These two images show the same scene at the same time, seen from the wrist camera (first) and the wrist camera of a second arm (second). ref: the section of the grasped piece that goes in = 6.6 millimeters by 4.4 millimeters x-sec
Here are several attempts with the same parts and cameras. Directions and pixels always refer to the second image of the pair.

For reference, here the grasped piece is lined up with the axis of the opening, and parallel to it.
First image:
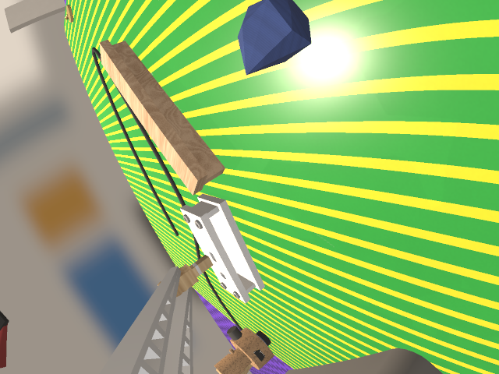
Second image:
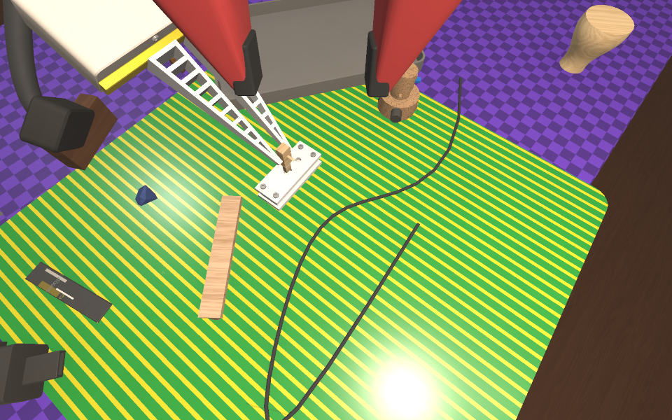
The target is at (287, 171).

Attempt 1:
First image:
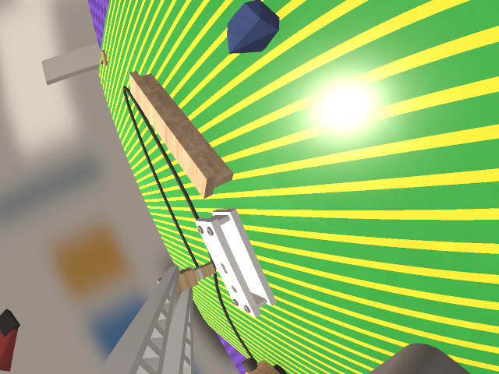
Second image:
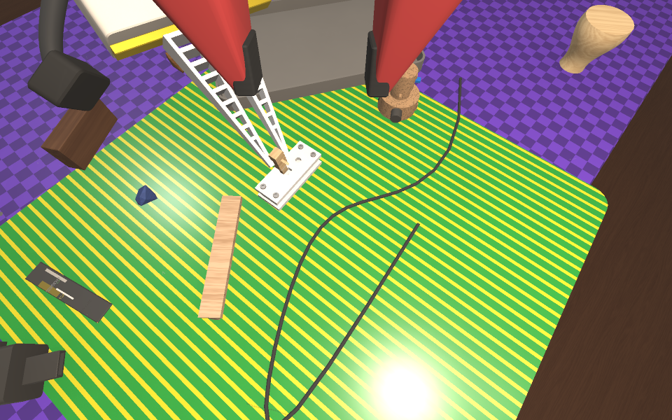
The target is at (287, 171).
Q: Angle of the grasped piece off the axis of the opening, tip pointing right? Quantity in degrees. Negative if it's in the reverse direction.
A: +6

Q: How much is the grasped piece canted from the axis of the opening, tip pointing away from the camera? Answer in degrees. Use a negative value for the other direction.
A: +5

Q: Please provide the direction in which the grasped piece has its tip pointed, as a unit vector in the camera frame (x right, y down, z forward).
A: [0.05, 0.31, 0.95]

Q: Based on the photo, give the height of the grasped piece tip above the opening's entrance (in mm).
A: 5.9

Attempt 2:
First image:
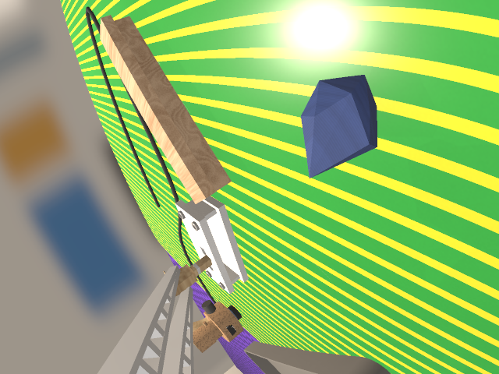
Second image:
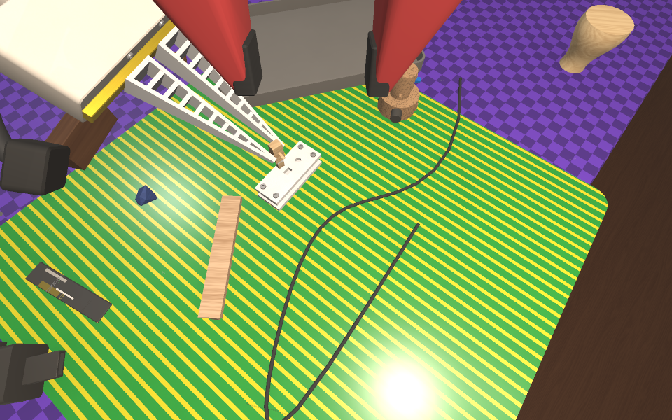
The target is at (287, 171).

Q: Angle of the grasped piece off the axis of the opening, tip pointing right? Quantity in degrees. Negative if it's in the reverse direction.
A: 0

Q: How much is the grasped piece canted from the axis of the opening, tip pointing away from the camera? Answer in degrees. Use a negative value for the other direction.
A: 0

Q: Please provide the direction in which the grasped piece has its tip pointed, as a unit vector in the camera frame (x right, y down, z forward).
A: [-0.01, 0.42, 0.91]

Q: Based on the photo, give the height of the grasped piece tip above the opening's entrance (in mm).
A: 1.4

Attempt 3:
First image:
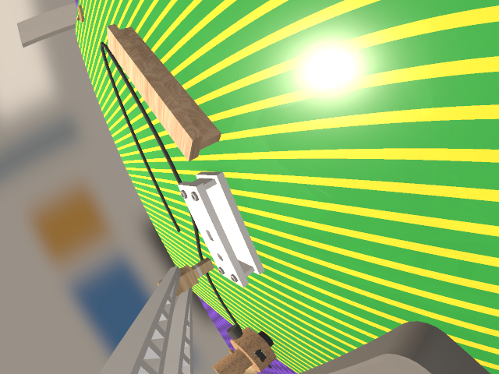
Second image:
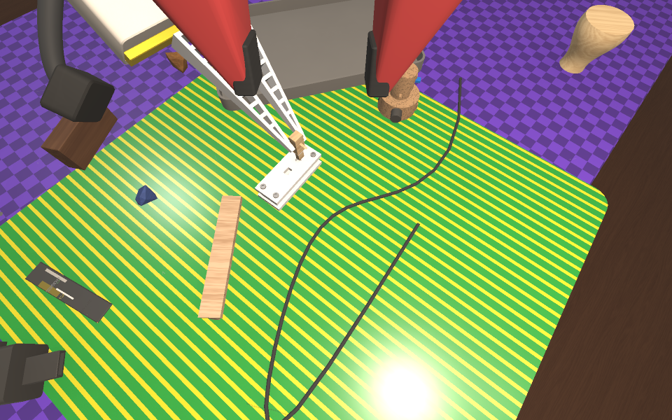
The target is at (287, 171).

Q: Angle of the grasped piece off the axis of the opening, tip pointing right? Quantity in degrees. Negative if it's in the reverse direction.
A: +2

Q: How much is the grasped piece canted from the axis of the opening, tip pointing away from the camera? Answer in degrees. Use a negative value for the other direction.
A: +2

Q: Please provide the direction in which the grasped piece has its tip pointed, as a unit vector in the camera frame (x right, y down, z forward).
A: [0.01, 0.37, 0.93]

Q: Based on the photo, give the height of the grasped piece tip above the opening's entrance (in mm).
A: 5.8

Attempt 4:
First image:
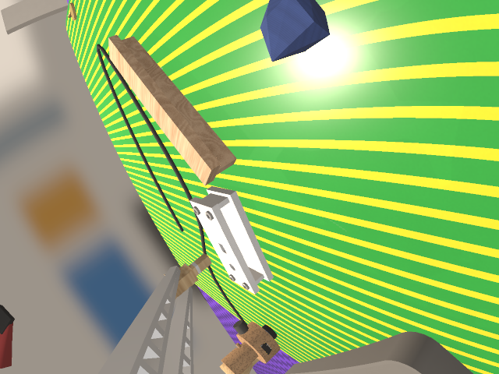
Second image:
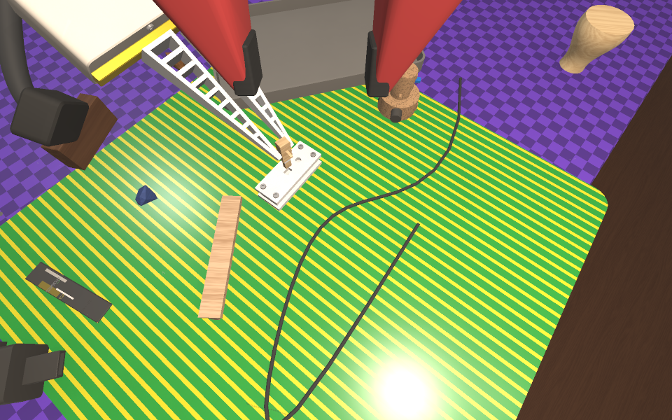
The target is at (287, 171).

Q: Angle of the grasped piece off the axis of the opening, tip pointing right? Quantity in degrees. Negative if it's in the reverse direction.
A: 0

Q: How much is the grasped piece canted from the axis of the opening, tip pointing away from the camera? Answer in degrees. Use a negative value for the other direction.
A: -2

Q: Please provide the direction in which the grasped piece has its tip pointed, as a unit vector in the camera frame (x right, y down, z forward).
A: [-0.01, 0.45, 0.89]

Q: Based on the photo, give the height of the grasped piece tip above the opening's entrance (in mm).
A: 10.3

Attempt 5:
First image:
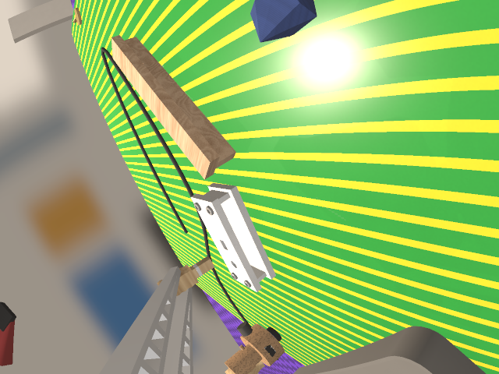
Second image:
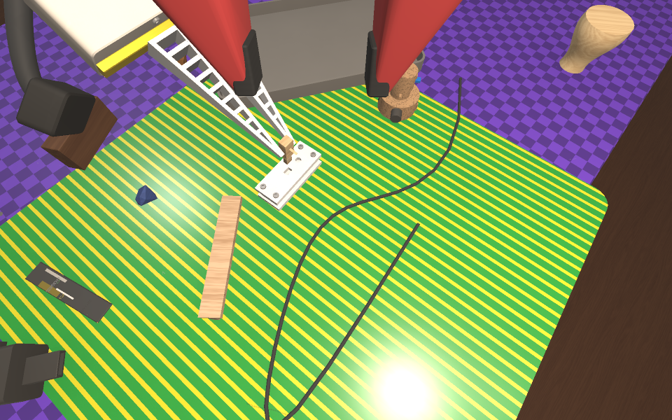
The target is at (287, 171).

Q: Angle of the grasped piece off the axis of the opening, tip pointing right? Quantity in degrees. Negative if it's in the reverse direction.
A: -3

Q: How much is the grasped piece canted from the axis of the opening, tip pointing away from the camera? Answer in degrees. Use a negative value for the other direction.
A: +5

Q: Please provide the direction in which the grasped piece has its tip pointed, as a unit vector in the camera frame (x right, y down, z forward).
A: [-0.09, 0.34, 0.94]

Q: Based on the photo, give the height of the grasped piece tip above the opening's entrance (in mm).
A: 11.9
